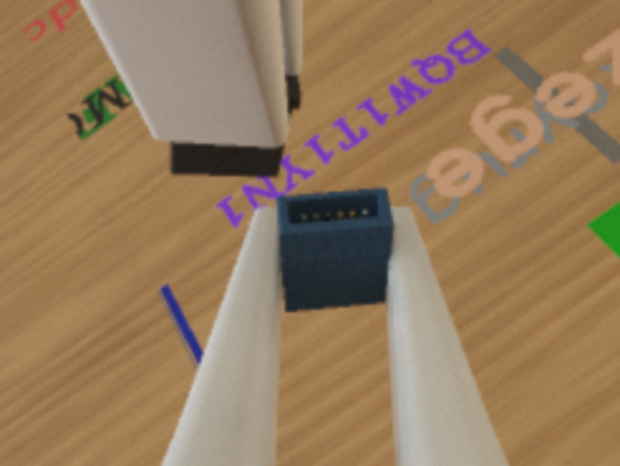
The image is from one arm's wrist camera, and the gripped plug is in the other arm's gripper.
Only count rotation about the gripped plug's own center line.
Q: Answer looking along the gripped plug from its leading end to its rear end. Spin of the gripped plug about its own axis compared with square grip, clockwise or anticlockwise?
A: clockwise
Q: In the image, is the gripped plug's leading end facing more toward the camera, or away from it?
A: away
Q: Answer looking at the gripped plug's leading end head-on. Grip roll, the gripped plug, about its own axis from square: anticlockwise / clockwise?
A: clockwise
